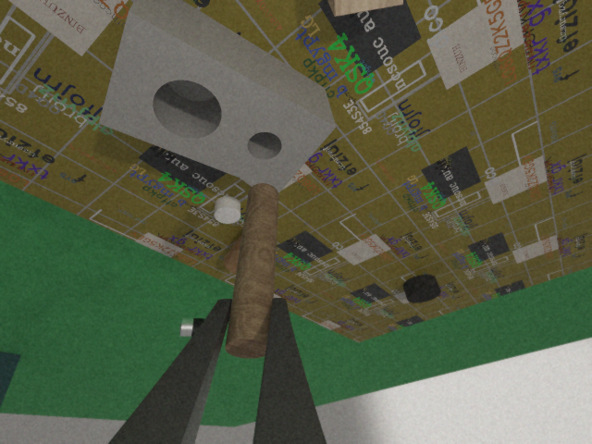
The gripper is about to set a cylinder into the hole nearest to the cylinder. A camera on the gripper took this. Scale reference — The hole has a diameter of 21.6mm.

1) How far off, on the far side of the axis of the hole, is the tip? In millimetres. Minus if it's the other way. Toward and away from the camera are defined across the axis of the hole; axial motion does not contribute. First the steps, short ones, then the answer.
Tip at [263, 195], hole at [264, 146]
Gap along the axis ≈ 33.7 mm
Pushed straight in, it lands at [261, 157]
Its miss has a component of 10.9 px to the far side
Scale that way ≈ 1.23 px/mm
Offset = 10.9 / 1.23 = 8.9 mm
Final answer: 8.9

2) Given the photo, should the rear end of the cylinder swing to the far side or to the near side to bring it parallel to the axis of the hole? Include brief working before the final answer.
If it were straight, the cylinder would be seen about 47° from end-on
It's seen about 41° from end-on
Its rear end leans 47 - 41 = 6° to the near side, so its tip points to the far side
Final answer: Far side

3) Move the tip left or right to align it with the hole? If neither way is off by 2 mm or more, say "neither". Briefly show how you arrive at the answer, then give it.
Tip at [263, 195], hole at [264, 146]
Gap along the axis ≈ 33.7 mm
Pushed straight in, it lands at [261, 157]
Its miss has a component of 4.0 px left
Scale that way ≈ 1.56 px/mm
Offset = 4.0 / 1.56 = 2.6 mm
Final answer: Right

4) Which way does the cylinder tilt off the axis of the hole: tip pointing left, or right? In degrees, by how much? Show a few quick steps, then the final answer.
Tip at [263, 195]
50 mm back along its center line: [256, 263]
If it were straight, that would be at [267, 268]
The difference has a component of 10.6 px left
At about 2.05 px/mm, that's 10.6 / 2.05 = 5.2 mm
Its rear end leans asin(5.2 / 50) = 6° that way, so its tip points right
Final answer: Right, 6°

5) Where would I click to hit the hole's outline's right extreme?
[281, 145]

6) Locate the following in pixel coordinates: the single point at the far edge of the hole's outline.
[265, 159]

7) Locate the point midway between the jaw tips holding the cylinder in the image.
[252, 302]

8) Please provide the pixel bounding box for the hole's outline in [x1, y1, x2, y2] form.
[247, 132, 281, 159]

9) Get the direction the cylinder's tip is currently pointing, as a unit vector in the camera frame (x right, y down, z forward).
[0.00, -0.72, 0.70]

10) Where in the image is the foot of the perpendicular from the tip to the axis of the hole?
[267, 184]
